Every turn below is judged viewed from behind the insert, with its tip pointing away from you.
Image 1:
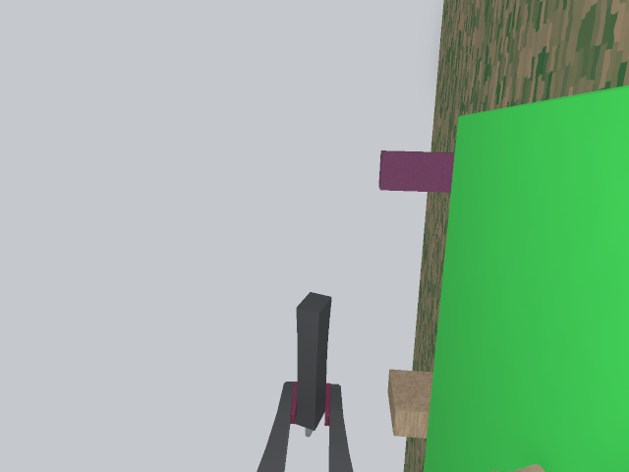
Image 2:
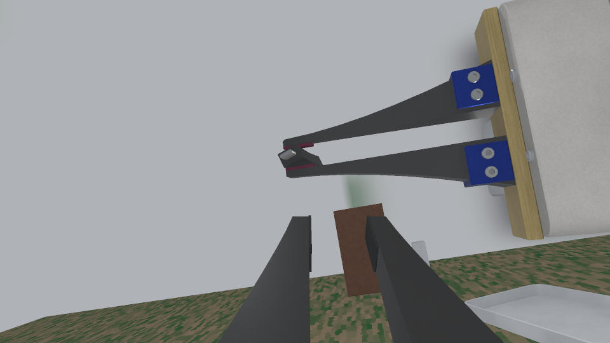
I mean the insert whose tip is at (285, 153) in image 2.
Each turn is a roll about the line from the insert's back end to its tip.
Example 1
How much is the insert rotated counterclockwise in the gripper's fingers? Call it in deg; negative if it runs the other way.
-20
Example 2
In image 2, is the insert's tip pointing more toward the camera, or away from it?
toward
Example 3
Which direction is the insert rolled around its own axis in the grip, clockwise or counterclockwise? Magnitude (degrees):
20 deg clockwise
